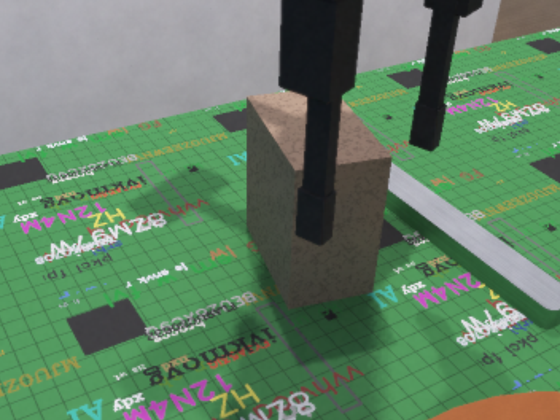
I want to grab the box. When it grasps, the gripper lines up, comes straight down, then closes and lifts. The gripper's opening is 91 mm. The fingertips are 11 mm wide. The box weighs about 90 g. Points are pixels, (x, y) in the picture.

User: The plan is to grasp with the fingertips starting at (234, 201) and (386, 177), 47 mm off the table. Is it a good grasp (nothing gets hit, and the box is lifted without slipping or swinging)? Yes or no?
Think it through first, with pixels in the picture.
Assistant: Way in: clear.
The fingers overlap it by 41 mm from their tips.
Width at the pads: 49 mm
Once gripped, the pads press on it head-on.
Weight: about 90 g
Center of mass: (310, 195), 2 mm horizontally from the middle of where it's gripped
The pads can hold that.
Answer: Yes
